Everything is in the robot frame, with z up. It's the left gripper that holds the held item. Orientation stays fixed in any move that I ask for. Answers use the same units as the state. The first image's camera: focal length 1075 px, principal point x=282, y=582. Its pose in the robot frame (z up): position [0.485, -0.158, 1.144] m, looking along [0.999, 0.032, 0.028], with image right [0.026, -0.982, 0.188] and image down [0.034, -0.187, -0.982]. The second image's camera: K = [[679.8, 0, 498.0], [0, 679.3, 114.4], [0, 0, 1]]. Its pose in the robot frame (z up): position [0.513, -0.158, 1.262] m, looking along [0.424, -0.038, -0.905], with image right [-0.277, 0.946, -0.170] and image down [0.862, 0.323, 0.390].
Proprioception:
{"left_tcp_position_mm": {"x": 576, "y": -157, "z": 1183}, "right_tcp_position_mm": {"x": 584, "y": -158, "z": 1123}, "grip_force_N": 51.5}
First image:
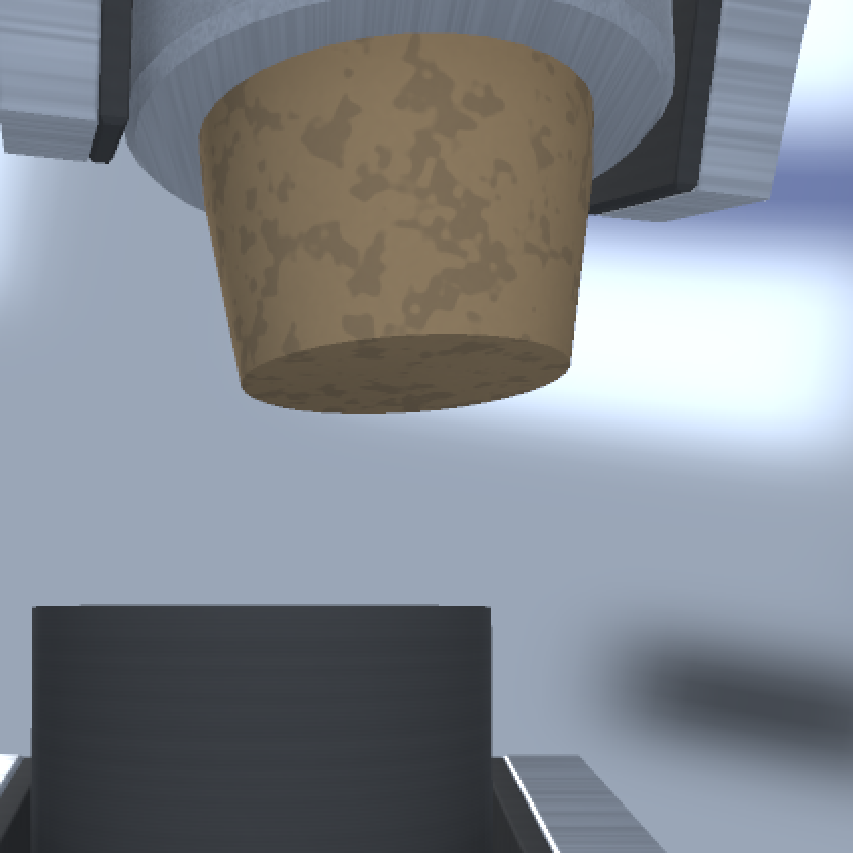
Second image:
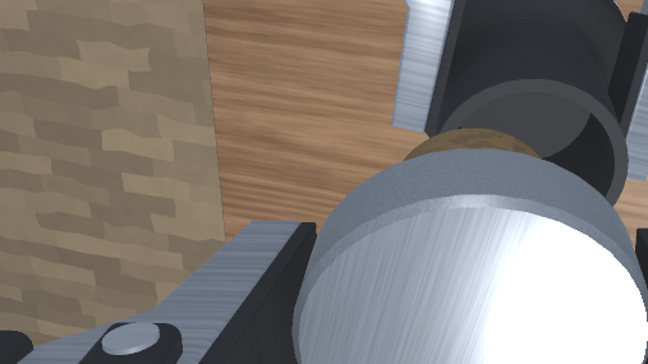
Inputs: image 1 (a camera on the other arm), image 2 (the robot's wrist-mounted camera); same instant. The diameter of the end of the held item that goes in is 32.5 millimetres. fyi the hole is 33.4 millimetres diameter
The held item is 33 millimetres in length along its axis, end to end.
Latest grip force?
51.5 N

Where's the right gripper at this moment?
{"x": 584, "y": -158, "z": 1123}
